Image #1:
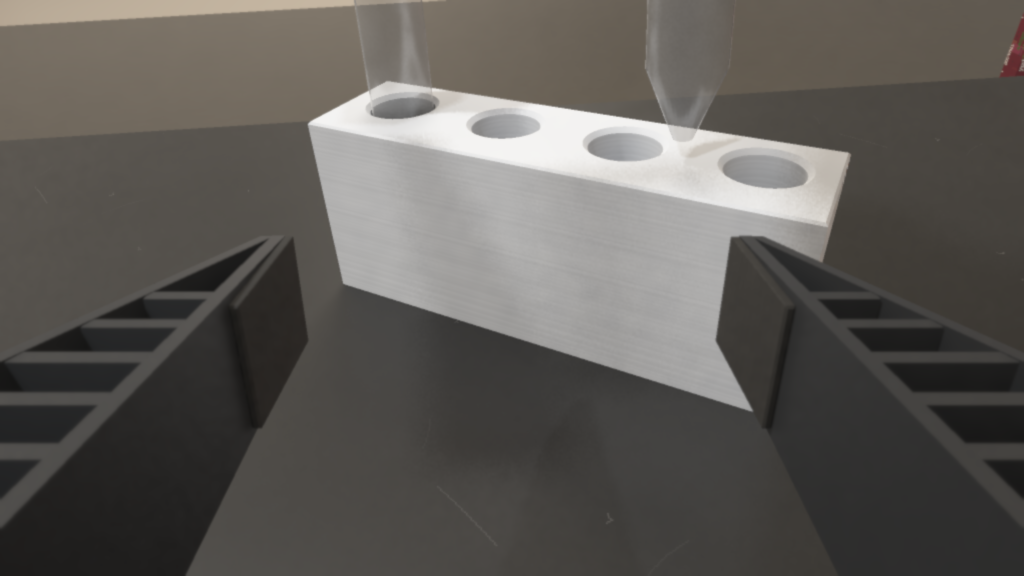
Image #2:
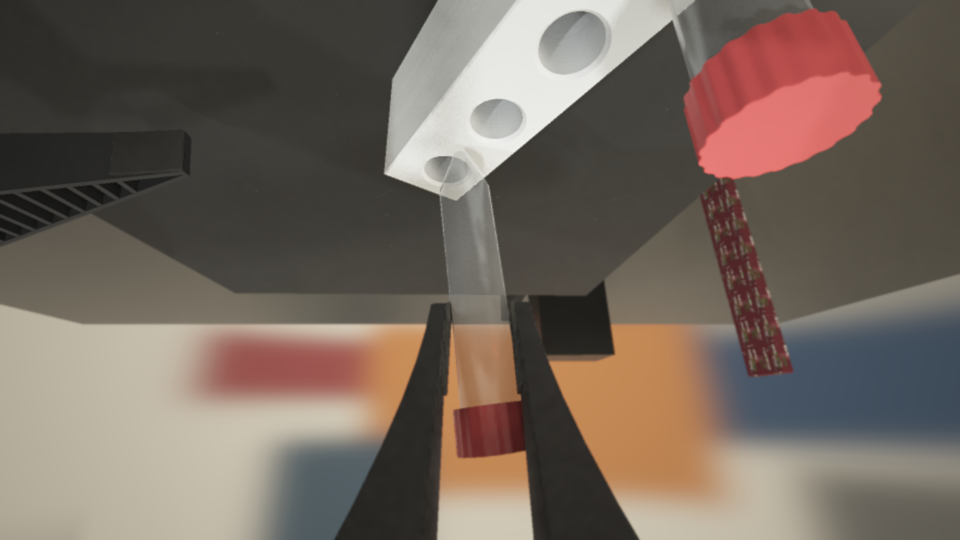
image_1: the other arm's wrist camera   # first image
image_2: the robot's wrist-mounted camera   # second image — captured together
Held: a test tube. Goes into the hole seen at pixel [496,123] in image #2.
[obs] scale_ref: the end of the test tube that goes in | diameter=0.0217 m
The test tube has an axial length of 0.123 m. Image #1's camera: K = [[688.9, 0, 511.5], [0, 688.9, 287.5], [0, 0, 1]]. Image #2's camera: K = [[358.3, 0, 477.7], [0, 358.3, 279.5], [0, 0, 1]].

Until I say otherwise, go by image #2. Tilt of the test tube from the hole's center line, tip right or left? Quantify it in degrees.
left, 6 degrees
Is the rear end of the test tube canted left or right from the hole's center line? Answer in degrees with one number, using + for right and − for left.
6
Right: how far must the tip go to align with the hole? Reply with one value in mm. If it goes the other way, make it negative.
16.6
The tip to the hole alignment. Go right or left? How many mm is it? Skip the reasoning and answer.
right, 16.6 mm
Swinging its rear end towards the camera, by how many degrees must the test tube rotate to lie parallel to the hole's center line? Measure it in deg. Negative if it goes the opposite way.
0
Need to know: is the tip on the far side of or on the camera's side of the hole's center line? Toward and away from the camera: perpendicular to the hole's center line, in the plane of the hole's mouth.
far side
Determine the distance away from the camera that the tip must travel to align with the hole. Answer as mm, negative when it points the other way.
-11.2
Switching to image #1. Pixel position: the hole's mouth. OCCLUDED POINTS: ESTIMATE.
[625, 143]
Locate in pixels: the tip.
[682, 138]
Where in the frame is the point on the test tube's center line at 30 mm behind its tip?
[689, 25]
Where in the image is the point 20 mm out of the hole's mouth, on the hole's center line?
[629, 77]
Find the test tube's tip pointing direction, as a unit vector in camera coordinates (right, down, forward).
[0.06, 0.87, 0.50]
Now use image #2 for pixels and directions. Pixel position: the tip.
[459, 155]
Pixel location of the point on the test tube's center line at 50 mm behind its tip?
[472, 254]
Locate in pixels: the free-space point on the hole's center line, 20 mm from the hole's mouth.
[498, 161]
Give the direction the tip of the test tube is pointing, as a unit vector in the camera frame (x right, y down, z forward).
[-0.12, -0.93, 0.35]
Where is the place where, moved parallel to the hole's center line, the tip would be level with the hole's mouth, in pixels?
[459, 142]
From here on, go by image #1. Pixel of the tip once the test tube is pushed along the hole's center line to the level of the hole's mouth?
[679, 162]
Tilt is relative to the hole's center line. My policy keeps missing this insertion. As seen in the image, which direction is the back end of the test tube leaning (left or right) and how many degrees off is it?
Left, 2 degrees
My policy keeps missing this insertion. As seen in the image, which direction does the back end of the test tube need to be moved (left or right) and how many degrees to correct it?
Right, 2 degrees
